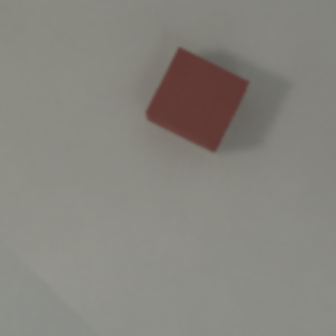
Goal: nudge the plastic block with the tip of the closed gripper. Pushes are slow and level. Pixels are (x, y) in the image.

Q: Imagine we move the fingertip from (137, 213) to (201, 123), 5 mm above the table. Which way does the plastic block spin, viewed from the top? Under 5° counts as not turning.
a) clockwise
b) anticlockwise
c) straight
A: b
